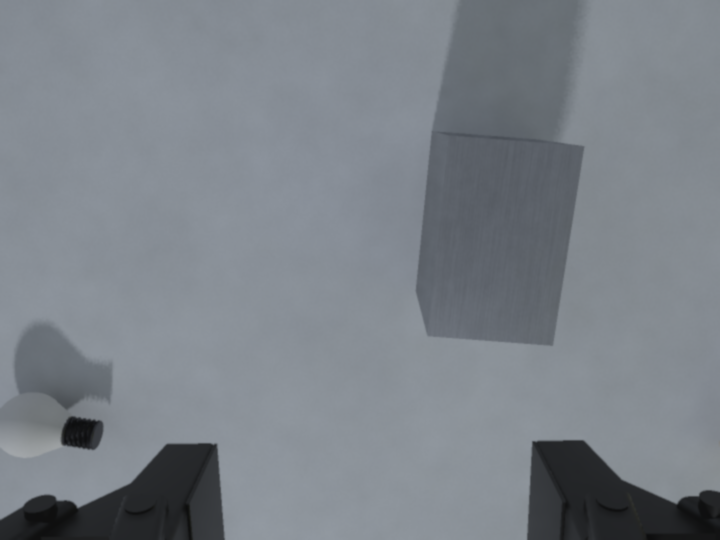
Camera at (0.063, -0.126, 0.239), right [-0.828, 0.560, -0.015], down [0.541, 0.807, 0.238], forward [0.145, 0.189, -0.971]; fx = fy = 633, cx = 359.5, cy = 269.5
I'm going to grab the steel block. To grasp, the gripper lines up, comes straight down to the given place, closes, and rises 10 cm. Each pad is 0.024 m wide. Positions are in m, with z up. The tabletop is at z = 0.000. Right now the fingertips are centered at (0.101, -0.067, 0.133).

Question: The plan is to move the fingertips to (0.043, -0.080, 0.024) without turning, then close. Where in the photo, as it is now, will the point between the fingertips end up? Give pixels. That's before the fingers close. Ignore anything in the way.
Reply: (493, 195)

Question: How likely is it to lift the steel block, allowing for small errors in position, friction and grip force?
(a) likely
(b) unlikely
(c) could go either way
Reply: a

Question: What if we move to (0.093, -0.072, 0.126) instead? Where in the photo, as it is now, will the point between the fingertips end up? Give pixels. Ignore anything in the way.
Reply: (393, 440)

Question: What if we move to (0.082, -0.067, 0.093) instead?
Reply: (438, 365)
